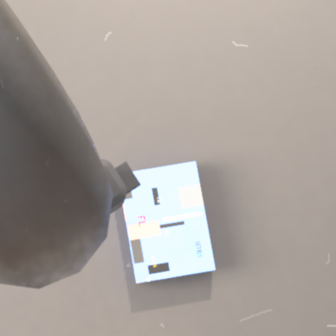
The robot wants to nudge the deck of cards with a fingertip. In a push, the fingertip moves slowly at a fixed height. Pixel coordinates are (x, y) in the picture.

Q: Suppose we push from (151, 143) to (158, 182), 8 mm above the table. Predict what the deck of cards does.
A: It slides along with almost no turn.
